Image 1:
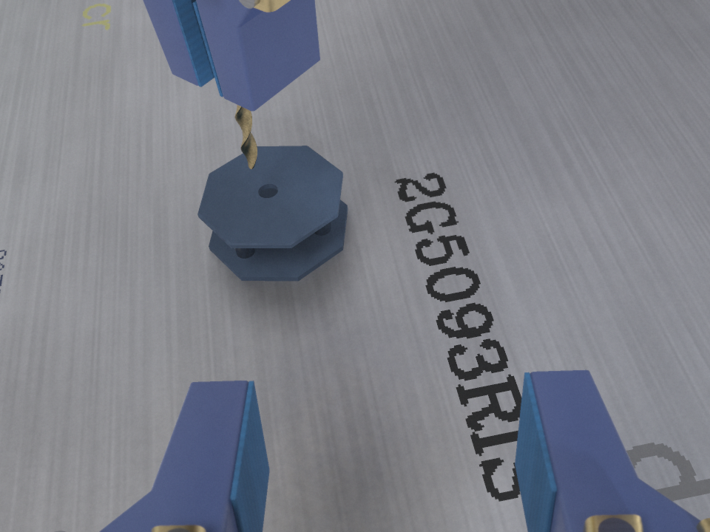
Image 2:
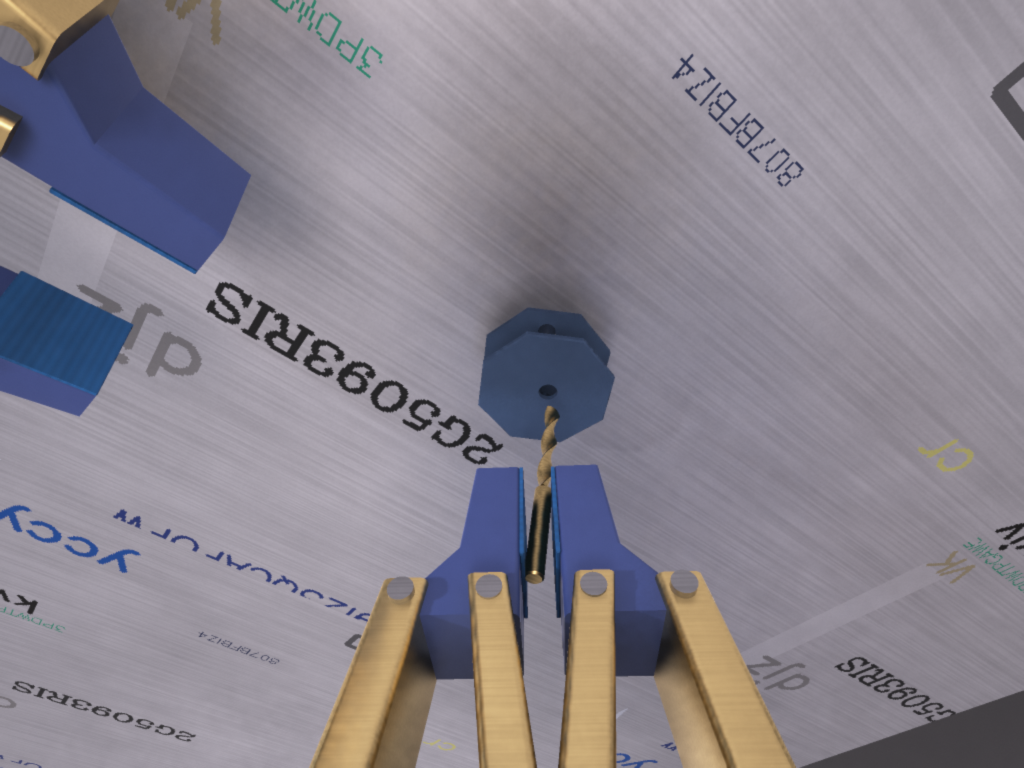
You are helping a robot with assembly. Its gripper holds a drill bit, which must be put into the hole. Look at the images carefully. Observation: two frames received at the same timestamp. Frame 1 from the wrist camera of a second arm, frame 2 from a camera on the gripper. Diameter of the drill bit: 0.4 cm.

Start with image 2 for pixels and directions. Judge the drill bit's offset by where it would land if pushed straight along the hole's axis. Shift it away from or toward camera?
Away
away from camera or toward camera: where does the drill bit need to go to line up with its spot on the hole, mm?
away from camera, 2.1 mm
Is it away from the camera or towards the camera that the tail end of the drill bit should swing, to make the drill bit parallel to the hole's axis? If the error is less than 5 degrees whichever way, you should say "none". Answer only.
none
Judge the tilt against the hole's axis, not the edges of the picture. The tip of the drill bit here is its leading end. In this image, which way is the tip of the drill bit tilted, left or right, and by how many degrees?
Right, 5 degrees
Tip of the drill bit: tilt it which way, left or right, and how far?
5° to the left
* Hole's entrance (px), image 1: [268, 190]
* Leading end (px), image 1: [251, 163]
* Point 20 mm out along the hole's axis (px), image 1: [253, 131]
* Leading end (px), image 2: [552, 410]
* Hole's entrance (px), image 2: [547, 392]
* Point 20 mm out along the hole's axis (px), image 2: [548, 440]
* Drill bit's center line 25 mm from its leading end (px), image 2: [545, 479]
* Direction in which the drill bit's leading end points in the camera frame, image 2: [0.13, -0.60, 0.79]
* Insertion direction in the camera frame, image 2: [0.04, -0.60, 0.80]
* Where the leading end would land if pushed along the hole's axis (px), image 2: [552, 386]
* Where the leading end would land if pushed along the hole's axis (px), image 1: [259, 193]
